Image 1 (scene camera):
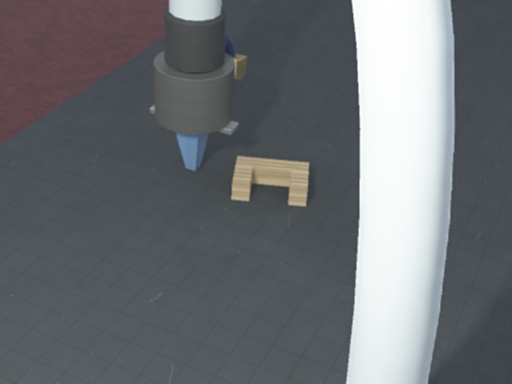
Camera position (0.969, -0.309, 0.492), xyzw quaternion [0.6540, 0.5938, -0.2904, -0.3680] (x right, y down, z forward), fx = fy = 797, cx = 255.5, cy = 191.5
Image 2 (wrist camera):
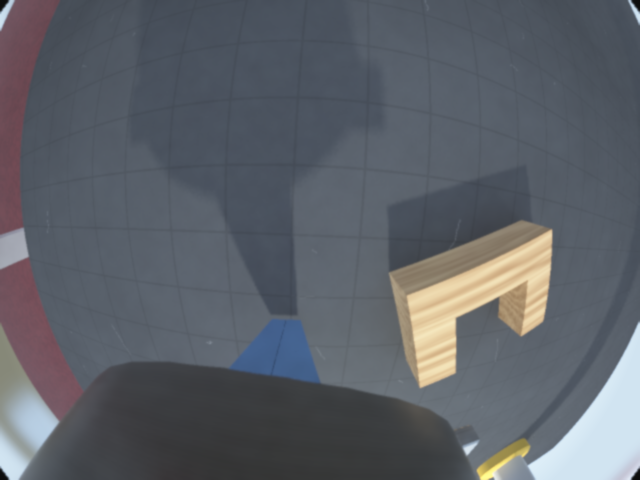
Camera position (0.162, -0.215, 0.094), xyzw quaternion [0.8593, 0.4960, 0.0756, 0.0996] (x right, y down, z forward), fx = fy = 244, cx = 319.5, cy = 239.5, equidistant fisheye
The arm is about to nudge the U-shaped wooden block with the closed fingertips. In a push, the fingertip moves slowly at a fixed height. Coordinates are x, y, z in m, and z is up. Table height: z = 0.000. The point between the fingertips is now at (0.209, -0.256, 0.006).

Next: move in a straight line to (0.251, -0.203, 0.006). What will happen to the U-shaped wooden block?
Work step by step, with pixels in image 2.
The push goes from (286, 329) to (427, 337).
In image 2, it goes mostly right.
The center of mass is at (481, 293). Projected to the push's height, it's at (476, 289).
The push's line passes below the center of mass.
Pushing right, below the center of mass, turns it counterclockwise.
Answer: It slides, and turns counterclockwise by about 15° (seen from above).

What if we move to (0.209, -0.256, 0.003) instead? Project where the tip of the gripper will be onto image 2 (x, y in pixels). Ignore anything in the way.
(287, 325)
